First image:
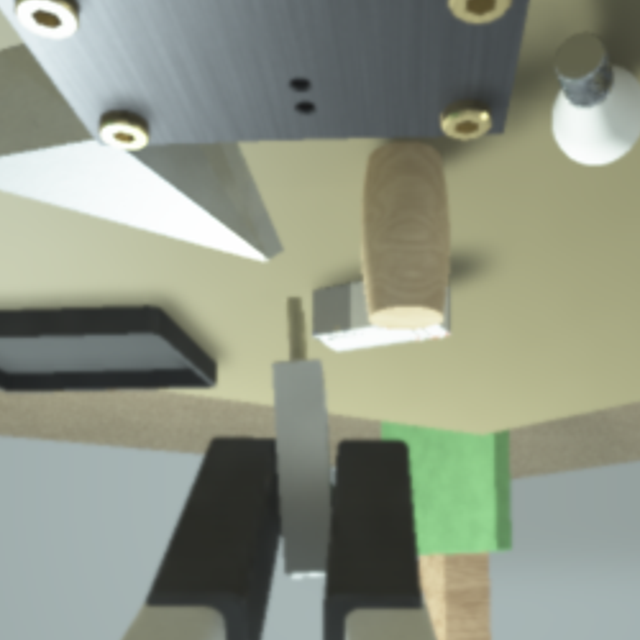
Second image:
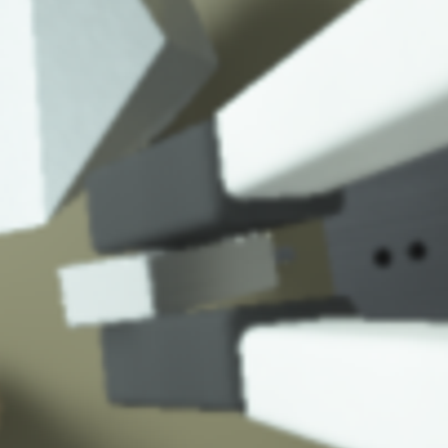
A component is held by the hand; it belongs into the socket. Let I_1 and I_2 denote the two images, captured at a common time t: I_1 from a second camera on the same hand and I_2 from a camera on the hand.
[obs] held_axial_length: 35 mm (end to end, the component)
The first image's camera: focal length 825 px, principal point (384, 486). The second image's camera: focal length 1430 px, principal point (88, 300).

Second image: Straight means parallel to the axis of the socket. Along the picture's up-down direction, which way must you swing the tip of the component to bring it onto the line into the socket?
Downward
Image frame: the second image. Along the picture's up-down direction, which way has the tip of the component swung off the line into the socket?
Upward
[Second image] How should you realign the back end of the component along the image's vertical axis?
Tilt it up
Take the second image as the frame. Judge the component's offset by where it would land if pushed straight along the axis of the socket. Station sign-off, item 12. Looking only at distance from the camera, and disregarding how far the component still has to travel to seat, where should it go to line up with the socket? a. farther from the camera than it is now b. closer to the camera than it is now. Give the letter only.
b
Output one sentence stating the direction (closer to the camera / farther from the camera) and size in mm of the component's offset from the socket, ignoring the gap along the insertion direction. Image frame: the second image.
The component is 5 mm farther from the camera.
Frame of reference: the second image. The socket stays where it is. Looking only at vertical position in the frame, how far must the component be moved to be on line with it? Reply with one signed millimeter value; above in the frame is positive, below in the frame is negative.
-1 mm
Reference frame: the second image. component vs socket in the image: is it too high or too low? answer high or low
high
